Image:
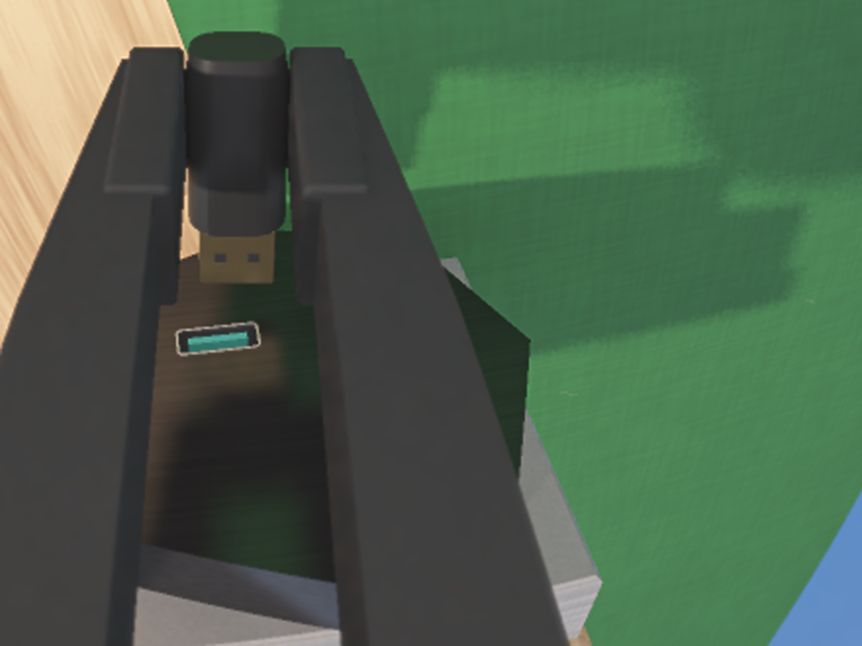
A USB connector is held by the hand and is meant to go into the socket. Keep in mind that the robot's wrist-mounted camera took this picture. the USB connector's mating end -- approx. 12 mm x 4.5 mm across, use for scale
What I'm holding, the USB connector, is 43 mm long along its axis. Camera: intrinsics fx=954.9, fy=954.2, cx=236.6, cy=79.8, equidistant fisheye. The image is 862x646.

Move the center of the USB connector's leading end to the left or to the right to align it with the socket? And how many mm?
left, 3.9 mm
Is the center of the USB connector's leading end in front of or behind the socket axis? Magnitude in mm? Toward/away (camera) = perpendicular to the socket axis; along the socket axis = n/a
behind, 8.1 mm
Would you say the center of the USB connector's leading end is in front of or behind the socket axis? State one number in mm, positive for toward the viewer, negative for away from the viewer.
-8.1
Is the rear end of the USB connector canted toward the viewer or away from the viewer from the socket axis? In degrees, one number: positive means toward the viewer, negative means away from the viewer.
2
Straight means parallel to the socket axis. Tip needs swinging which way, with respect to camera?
Toward the camera.
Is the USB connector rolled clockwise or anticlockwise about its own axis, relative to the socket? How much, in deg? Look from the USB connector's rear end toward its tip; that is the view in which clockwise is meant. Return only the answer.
clockwise, 6°
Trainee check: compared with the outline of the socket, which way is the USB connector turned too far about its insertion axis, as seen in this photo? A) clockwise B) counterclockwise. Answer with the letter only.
A
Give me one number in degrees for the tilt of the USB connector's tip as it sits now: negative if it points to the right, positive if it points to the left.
+3°
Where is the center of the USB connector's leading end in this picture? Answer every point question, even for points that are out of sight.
(237,274)
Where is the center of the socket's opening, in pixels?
(217,338)
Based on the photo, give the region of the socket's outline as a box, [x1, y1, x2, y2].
[177, 323, 259, 354]
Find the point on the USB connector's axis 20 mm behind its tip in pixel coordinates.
(237,177)
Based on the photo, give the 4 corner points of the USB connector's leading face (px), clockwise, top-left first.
(200,265), (273,265), (274,283), (200,283)
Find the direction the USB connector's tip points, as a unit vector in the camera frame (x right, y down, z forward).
[0.00, 0.86, 0.52]
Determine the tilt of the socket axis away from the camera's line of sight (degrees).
46°
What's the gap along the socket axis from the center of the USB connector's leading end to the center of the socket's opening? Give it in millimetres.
6.5 mm
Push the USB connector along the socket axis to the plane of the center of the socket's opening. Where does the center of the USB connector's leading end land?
(239,303)
